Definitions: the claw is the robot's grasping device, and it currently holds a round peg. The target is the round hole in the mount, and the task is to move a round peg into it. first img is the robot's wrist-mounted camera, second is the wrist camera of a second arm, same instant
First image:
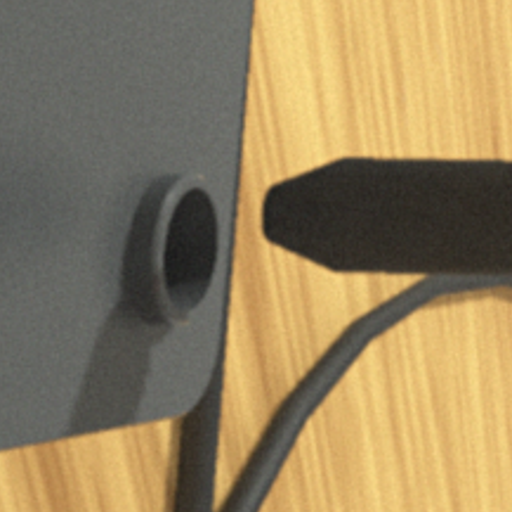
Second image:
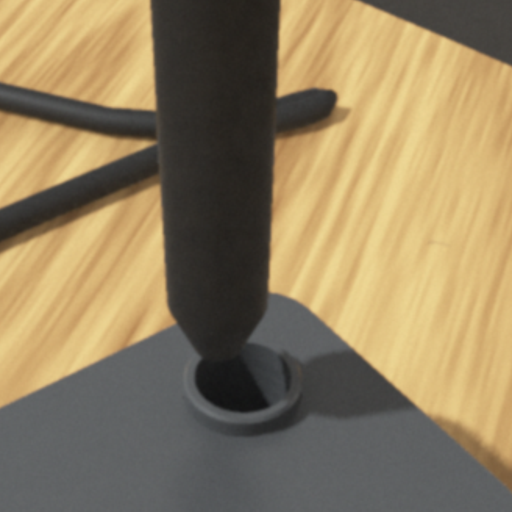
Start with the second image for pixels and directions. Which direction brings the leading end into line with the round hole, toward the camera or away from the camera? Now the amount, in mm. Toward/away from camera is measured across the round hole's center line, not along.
away, 2.0 mm
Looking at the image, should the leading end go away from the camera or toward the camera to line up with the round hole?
away
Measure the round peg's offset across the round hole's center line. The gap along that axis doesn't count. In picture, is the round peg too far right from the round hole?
No
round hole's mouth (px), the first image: (191, 249)
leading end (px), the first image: (272, 213)
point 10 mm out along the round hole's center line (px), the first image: (295, 251)
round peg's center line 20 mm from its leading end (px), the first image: (478, 217)
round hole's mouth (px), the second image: (243, 376)
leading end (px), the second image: (218, 343)
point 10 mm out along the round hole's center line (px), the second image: (244, 315)
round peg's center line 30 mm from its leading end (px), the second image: (216, 110)
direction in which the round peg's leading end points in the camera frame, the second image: [-0.06, 0.63, 0.77]
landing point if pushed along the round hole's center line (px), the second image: (218, 388)
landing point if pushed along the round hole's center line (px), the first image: (196, 211)
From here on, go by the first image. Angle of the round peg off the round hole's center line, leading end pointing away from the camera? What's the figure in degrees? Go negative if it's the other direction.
0
